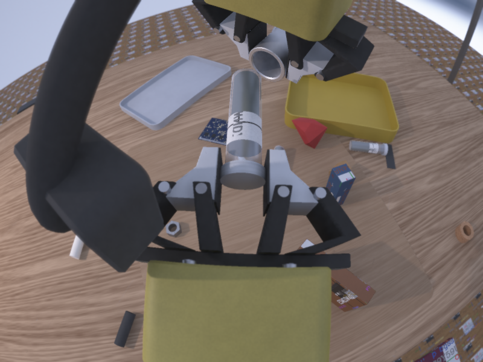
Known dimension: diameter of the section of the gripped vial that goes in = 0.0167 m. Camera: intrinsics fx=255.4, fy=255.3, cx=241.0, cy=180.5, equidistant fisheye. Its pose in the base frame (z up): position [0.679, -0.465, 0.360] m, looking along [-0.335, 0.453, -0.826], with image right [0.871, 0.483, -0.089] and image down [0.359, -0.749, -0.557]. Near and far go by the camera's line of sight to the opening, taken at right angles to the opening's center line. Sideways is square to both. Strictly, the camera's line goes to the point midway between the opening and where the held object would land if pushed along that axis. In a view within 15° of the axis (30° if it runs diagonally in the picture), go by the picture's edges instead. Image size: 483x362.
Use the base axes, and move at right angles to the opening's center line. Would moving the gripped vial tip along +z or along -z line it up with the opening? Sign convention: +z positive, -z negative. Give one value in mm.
-0.7
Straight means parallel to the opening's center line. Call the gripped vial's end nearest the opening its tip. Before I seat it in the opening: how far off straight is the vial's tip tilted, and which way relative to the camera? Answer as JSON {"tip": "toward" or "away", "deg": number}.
{"tip": "away", "deg": 18}
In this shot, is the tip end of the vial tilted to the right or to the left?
It's tilted to the left.
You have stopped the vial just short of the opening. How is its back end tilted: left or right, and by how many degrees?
Right, 28°
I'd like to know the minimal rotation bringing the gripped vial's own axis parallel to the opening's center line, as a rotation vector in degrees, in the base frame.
[-4, 5, -32]
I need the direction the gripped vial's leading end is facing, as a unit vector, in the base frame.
[-0.43, 0.88, 0.19]
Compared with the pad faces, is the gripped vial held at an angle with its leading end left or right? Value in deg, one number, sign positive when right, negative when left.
0
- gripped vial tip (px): [246, 77]
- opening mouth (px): [265, 65]
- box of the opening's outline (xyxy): [252, 51, 280, 78]
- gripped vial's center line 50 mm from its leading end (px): [243, 154]
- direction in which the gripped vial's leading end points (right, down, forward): [0.04, -0.92, 0.38]
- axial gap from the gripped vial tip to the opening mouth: 15.6 mm
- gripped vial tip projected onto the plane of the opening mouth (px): [261, 63]
